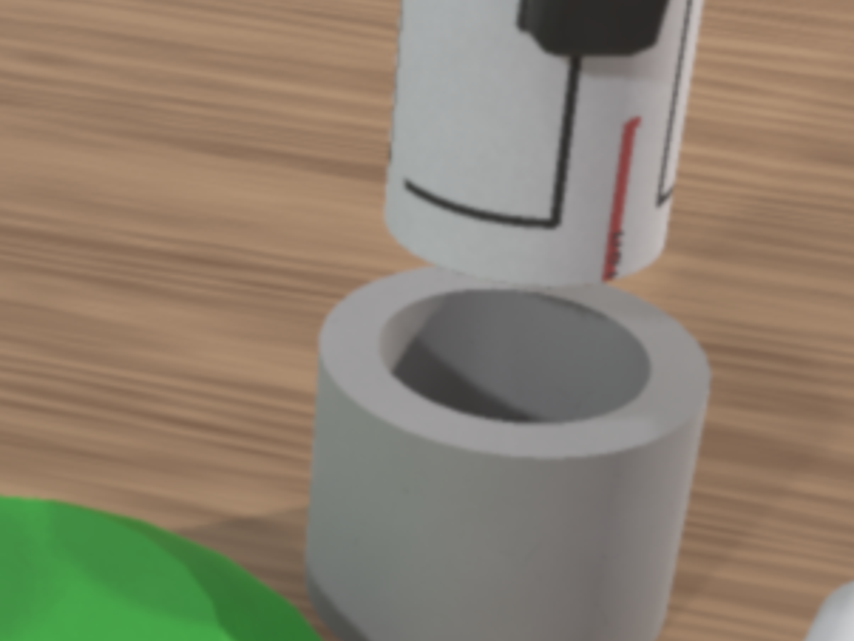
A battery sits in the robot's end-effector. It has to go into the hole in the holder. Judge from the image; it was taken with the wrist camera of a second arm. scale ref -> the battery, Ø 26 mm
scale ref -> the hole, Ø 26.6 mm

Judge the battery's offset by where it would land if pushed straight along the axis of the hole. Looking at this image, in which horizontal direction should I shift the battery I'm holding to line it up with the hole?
To the right.
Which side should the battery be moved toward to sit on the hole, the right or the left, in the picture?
right
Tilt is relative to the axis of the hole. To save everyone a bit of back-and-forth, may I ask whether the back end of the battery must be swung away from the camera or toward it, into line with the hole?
Toward
